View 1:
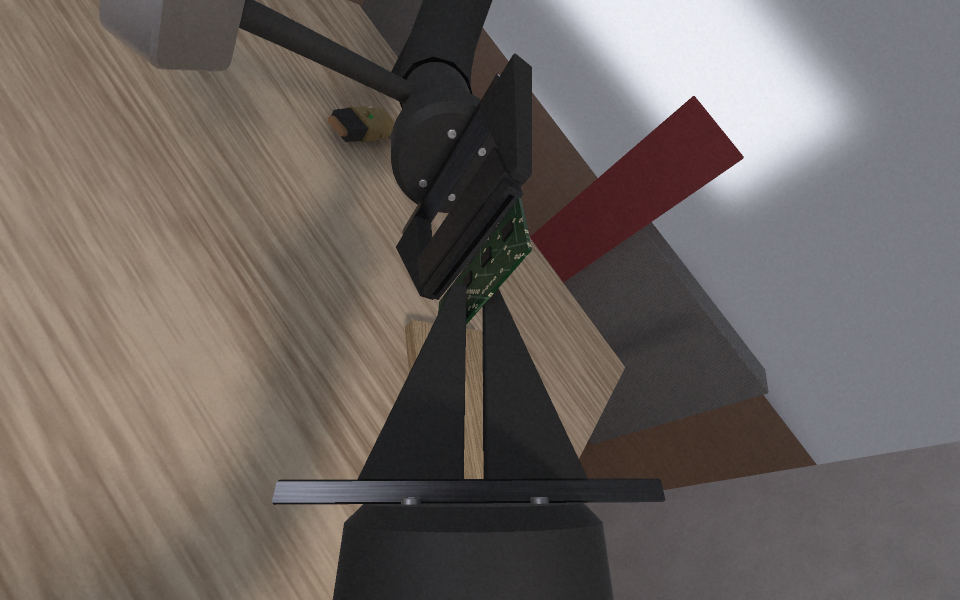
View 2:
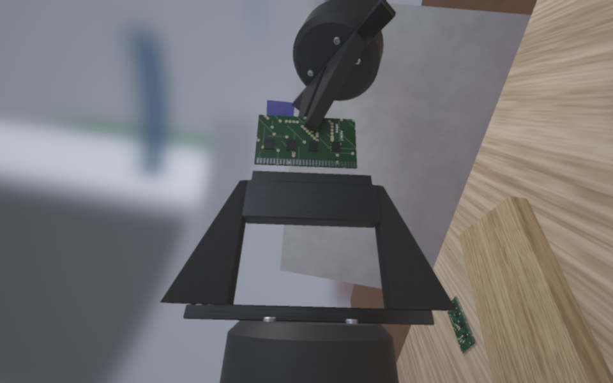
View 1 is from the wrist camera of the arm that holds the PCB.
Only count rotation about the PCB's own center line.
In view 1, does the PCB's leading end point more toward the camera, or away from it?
away
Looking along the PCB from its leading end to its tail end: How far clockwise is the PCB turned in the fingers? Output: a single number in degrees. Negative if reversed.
-29
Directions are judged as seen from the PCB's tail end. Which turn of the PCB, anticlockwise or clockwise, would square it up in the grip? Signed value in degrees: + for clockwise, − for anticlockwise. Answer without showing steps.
-29
